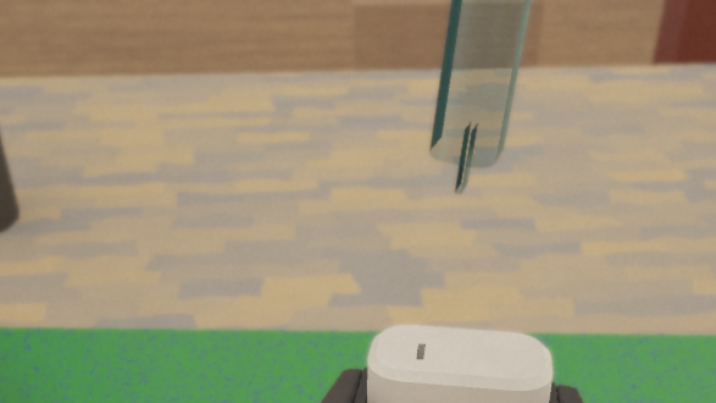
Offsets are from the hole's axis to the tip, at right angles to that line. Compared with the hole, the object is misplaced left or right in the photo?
Right

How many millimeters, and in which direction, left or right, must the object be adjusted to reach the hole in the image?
4 mm, left

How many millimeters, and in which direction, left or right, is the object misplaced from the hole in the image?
4 mm, right

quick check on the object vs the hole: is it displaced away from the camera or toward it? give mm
toward the camera, 3 mm

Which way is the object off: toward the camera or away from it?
Toward the camera, 3 mm.

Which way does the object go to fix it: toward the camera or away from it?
Away from the camera, 3 mm.

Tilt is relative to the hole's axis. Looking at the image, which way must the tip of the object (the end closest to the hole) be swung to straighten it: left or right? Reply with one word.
right

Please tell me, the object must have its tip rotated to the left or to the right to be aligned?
To the right.

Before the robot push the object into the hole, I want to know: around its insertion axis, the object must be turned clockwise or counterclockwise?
Counterclockwise

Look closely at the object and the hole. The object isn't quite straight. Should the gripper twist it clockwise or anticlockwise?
anticlockwise
